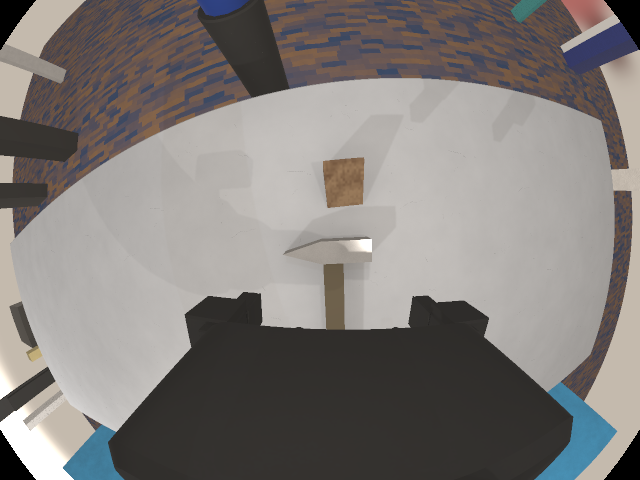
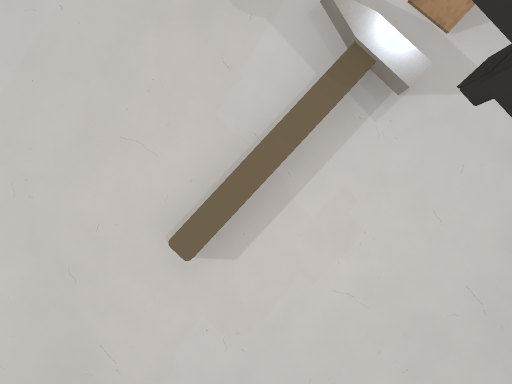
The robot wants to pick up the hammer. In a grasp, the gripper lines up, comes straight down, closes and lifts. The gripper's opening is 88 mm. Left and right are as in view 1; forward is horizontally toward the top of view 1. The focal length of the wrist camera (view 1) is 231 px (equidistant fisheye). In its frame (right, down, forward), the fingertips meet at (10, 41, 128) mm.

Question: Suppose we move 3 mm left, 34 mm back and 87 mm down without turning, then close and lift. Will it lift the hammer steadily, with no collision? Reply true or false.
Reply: true

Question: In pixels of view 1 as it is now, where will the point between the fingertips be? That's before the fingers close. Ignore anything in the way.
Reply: (329, 306)

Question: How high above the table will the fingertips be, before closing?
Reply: 13 mm

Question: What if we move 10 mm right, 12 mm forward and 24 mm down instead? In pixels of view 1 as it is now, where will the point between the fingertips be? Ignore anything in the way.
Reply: (351, 278)

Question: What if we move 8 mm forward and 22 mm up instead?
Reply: (340, 316)

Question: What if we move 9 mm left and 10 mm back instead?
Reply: (322, 327)

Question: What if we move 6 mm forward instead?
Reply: (337, 302)
